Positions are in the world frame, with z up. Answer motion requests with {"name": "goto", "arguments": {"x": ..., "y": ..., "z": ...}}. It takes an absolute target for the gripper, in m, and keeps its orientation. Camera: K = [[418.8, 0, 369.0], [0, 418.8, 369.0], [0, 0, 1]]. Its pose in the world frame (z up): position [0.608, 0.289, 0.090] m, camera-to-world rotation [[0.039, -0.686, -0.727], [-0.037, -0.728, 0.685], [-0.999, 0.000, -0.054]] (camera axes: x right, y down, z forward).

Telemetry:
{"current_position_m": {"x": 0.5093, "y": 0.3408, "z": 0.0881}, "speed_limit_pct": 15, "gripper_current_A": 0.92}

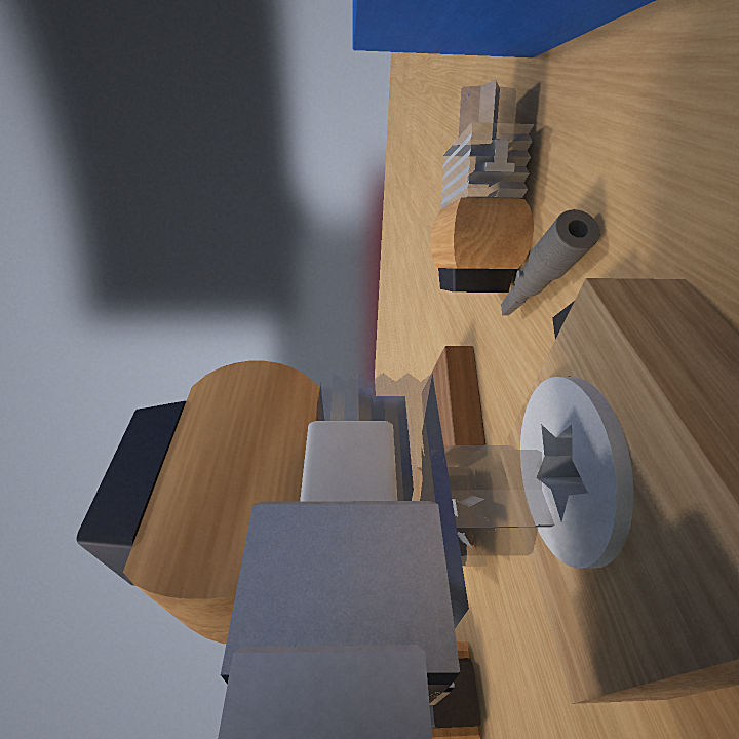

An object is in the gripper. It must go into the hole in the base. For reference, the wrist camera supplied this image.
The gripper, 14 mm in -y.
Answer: {"name": "goto", "arguments": {"x": 0.5093, "y": 0.3268, "z": 0.0881}}
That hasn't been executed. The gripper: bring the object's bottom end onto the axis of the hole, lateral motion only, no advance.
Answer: {"name": "goto", "arguments": {"x": 0.5056, "y": 0.3506, "z": 0.0881}}
